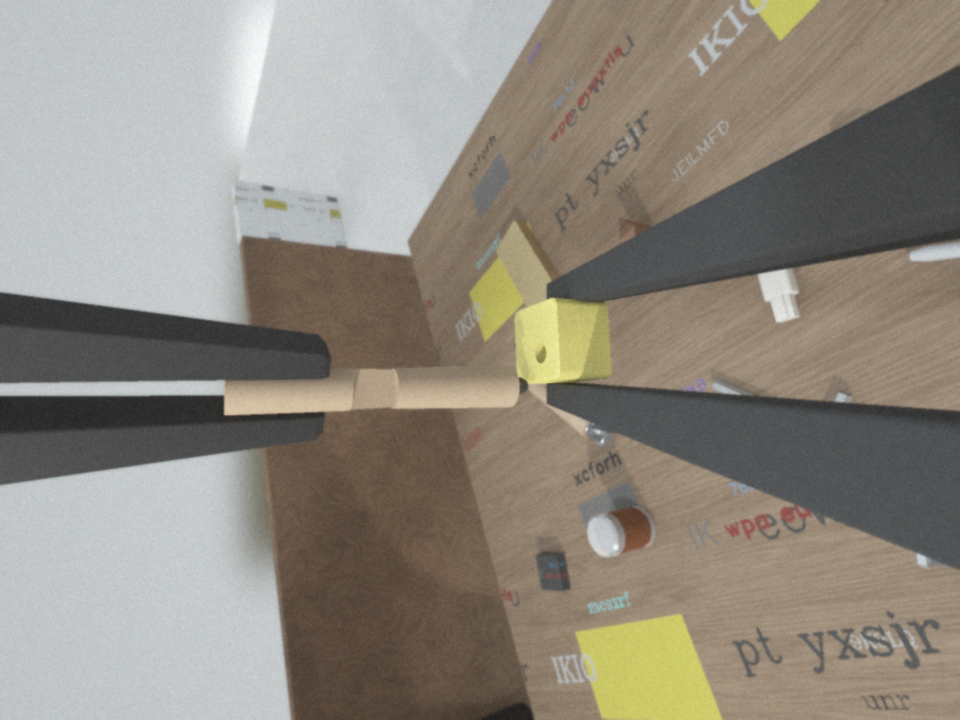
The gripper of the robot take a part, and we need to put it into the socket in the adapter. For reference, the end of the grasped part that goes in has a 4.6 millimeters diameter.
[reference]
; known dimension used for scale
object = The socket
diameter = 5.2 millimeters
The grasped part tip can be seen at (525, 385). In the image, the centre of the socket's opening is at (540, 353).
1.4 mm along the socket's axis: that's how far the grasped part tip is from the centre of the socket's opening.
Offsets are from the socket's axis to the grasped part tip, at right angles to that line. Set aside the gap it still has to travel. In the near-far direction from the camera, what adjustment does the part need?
Move it nearer the camera.
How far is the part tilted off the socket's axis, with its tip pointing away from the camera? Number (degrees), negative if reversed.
0
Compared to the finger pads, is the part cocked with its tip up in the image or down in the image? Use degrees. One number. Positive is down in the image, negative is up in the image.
0
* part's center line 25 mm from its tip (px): (435, 387)
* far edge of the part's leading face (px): (522, 385)
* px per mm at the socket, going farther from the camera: 2.1
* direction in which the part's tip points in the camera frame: [0.90, 0.00, 0.44]
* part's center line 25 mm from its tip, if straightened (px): (435, 386)
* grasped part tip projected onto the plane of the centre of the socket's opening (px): (529, 385)
